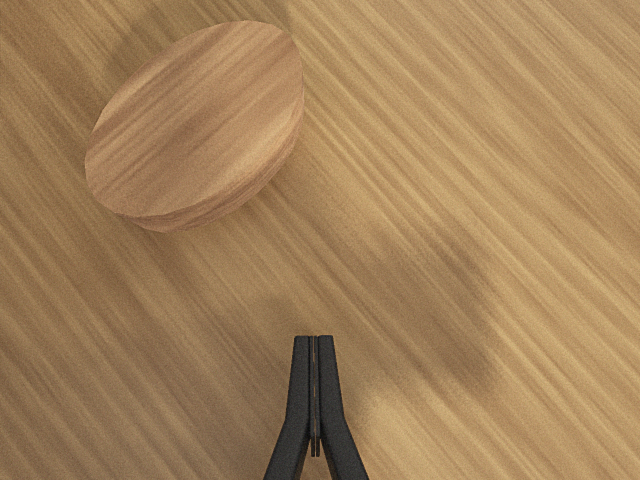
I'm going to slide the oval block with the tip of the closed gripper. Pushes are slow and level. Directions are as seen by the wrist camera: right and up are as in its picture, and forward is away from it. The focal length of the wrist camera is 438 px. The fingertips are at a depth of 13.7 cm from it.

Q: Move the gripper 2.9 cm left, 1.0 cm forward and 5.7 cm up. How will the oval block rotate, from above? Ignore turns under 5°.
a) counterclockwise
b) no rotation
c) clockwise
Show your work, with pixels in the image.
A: The push goes from [313, 348] to [227, 169].
In the image, it goes mostly up.
The center of mass is at [205, 131]. Projected to the push's height, it's at [209, 136].
The push's line passes through the center of mass.
Pushing up, through the center of mass, slides it with almost no turn.
Answer: b
